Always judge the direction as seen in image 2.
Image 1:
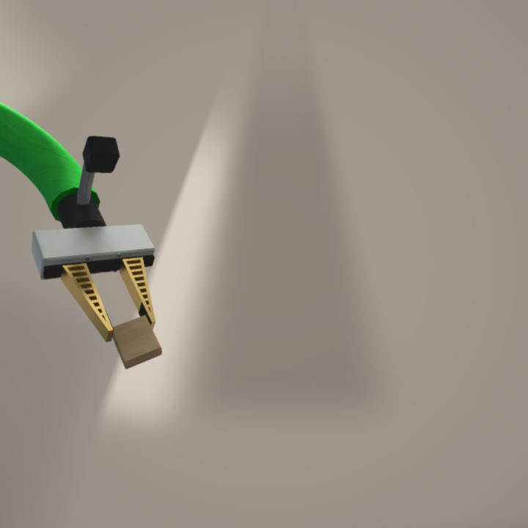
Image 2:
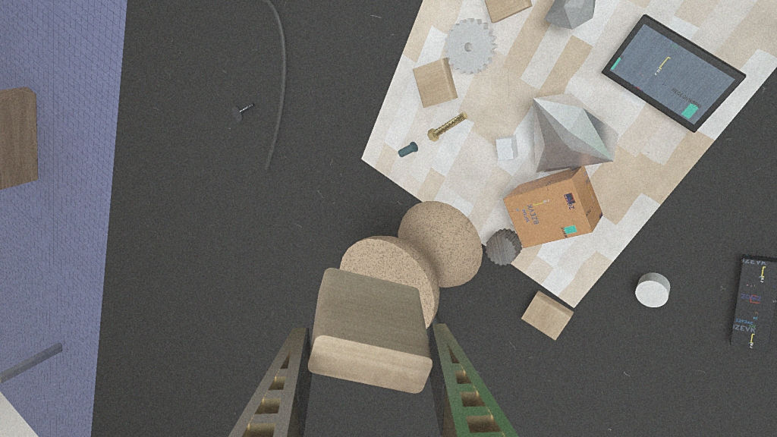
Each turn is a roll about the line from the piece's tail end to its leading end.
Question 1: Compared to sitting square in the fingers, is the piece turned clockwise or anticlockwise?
clockwise
